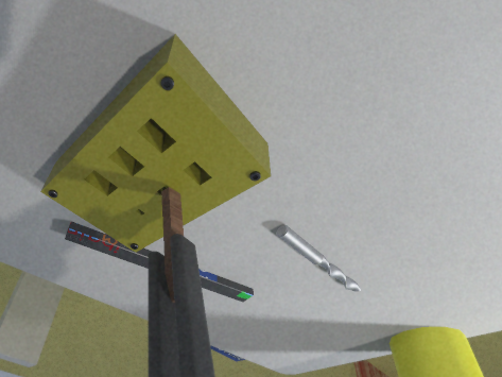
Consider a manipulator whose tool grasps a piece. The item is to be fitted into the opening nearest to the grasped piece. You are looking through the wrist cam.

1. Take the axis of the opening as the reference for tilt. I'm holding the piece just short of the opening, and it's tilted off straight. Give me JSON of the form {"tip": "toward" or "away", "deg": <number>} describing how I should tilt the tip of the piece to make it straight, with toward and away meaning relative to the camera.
{"tip": "away", "deg": 7}
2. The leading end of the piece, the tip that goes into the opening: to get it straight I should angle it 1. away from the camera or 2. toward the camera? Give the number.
1
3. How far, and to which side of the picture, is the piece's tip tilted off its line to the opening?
11° to the left
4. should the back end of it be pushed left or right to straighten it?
left
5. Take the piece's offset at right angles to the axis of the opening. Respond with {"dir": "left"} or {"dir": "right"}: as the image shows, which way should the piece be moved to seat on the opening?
{"dir": "left"}
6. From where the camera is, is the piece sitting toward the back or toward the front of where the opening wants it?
front
